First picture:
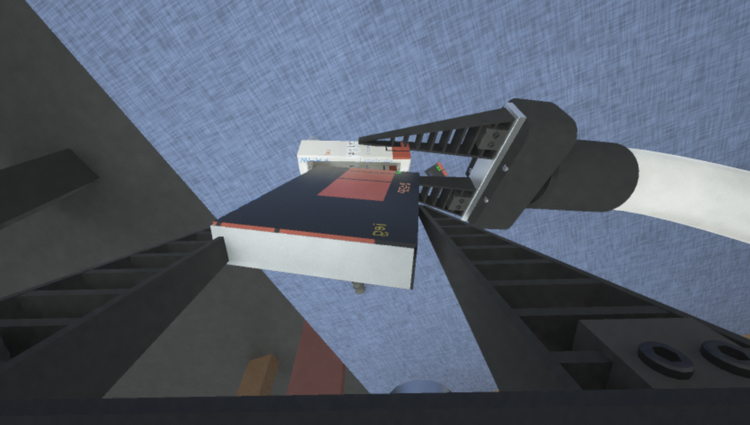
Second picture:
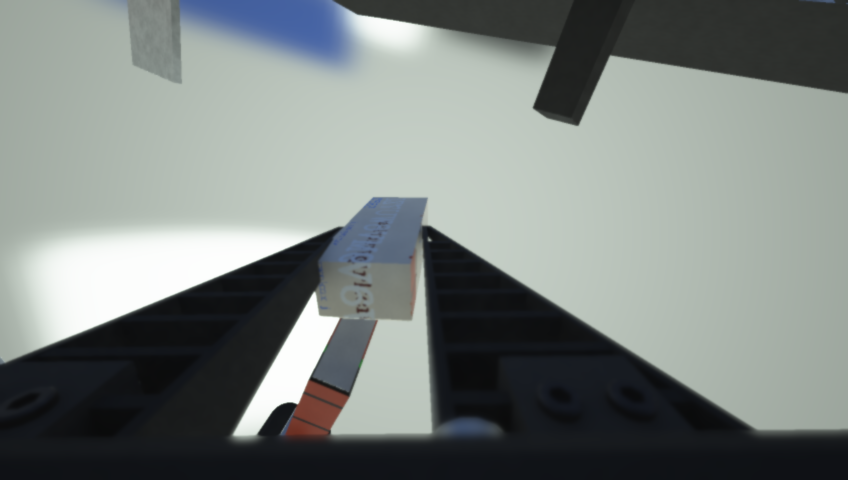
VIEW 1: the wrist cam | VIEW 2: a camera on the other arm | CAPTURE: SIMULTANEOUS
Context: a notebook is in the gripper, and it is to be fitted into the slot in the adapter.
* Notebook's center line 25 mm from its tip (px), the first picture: x=359, y=190
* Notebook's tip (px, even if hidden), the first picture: x=367, y=180
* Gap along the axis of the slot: 21 mm
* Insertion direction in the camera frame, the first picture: [-0.01, -0.72, 0.70]
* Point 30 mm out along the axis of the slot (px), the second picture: x=386, y=319
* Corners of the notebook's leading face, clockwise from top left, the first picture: x=320, y=166, x=418, y=173, x=416, y=194, x=320, y=186
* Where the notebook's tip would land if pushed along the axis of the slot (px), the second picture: x=357, y=273
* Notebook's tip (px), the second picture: x=360, y=315
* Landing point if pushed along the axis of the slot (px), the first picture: x=367, y=161
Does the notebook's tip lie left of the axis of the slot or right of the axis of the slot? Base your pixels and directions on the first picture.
Right
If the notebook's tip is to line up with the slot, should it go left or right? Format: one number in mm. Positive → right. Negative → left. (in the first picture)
-10
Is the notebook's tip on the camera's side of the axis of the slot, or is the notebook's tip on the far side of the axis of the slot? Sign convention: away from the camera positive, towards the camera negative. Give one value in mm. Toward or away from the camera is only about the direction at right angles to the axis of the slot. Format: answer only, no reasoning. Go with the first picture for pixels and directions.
-9
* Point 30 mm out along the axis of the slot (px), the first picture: x=352, y=198
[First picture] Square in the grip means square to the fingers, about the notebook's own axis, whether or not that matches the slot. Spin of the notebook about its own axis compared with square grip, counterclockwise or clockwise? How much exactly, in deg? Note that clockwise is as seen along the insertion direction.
4° clockwise
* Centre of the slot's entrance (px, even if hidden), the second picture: x=383, y=264
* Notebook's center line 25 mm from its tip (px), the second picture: x=345, y=346
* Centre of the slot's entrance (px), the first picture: x=354, y=171
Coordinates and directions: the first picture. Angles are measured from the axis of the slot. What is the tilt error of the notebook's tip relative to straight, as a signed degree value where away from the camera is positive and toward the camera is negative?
+26°
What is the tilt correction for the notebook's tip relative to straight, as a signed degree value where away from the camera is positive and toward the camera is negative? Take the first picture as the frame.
-26°
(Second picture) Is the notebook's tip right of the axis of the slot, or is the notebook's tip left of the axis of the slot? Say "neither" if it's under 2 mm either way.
Left
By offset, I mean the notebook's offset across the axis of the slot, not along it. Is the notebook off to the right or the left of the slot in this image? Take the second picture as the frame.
The left
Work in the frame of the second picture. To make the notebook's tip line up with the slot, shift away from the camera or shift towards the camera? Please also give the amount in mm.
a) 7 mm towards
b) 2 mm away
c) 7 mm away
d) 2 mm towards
c
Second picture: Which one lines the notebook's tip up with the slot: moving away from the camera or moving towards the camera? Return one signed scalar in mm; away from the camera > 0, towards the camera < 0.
7
